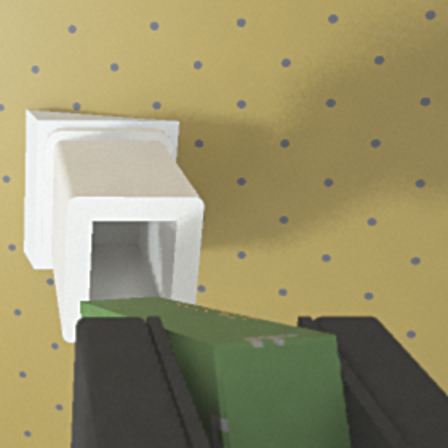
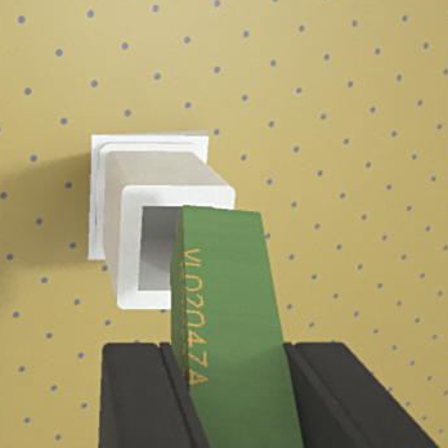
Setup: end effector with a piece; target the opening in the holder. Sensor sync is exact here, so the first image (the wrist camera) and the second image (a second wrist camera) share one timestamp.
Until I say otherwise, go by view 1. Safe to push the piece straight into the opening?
Not yet. Swing the piece's back end 18° to the left and 24° away from the viewer, pivoting on its leading end. Shift the piece 6.2 mm to the right and 6.9 mm toward the viewer. Then guide it straight in.

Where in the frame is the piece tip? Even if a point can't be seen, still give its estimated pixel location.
(122, 357)

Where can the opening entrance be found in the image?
(131, 271)

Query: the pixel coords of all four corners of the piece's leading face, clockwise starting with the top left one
(81, 303), (153, 299), (163, 413), (88, 420)

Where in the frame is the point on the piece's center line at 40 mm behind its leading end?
(244, 420)

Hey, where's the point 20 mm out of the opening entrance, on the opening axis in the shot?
(156, 340)

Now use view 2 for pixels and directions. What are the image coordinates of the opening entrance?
(174, 249)

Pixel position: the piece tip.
(212, 238)

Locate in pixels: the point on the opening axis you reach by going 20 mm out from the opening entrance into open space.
(200, 295)

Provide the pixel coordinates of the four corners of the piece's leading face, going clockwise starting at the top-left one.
(184, 204), (257, 211), (236, 269), (172, 262)

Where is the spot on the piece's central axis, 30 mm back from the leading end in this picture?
(225, 391)

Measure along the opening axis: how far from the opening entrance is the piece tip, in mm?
13.0 mm

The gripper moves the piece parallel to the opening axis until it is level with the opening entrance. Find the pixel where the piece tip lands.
(193, 214)

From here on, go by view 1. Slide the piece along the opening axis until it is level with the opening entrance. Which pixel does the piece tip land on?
(109, 311)
